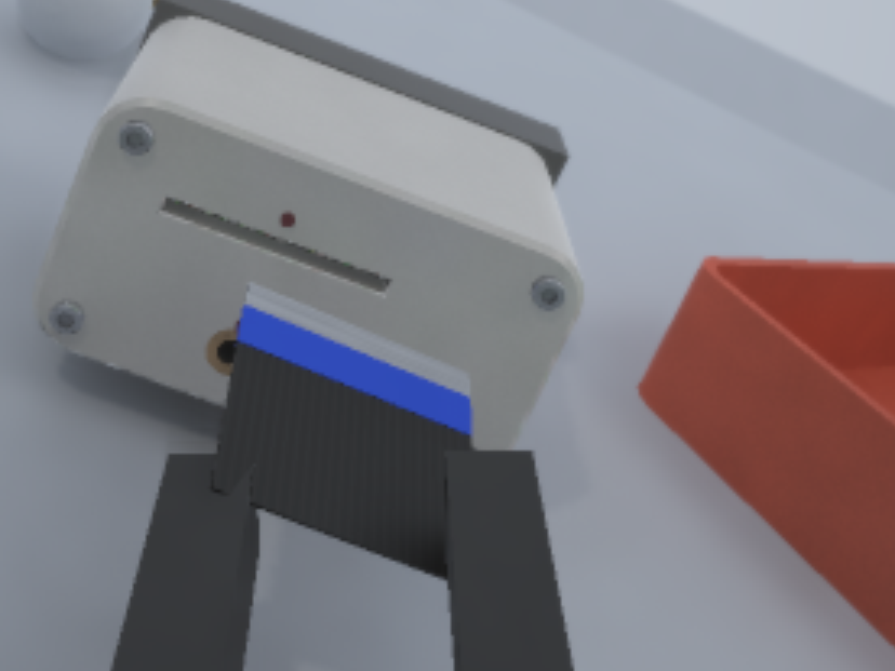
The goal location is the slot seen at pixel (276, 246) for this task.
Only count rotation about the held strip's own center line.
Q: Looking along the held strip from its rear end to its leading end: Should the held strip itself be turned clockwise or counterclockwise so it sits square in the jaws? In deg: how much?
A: counterclockwise, 28.0 degrees
